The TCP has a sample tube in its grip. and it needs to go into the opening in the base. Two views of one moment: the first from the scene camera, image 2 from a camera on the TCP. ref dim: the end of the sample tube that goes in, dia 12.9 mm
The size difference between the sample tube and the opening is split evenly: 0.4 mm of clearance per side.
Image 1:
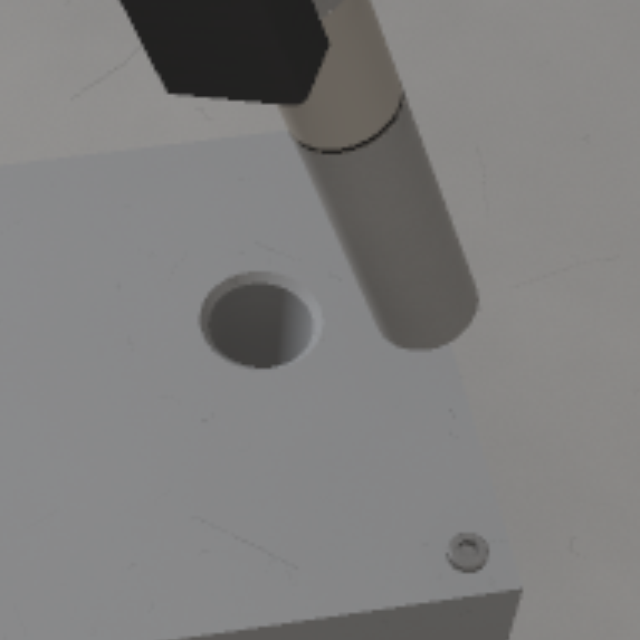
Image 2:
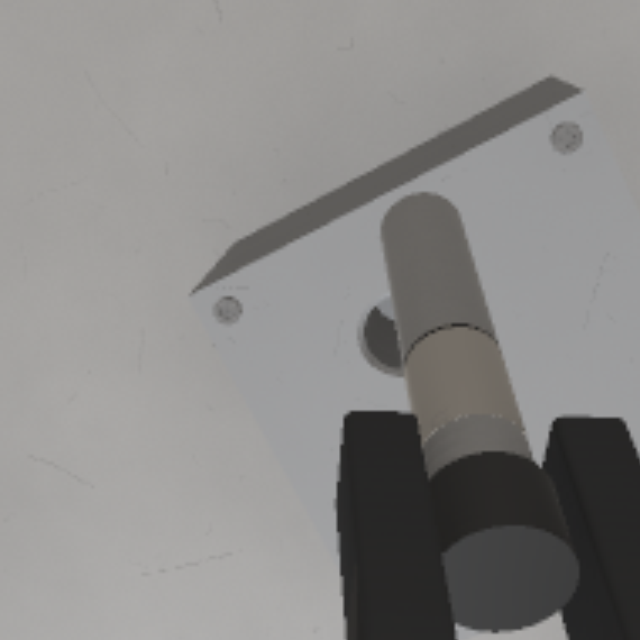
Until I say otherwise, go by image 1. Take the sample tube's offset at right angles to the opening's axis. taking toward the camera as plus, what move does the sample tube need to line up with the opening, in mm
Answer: -6 mm
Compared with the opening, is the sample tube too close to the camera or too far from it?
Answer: Too close
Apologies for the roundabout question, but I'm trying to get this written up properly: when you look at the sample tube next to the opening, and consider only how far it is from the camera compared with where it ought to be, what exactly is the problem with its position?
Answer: It's too close to the camera
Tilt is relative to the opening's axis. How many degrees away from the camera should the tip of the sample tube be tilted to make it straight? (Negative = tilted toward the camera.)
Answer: -4.1°
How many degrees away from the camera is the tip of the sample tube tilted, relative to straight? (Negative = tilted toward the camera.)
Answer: 4.1°
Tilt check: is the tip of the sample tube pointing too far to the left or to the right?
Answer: right
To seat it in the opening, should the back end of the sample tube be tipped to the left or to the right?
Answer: right
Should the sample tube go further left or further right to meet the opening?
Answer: left
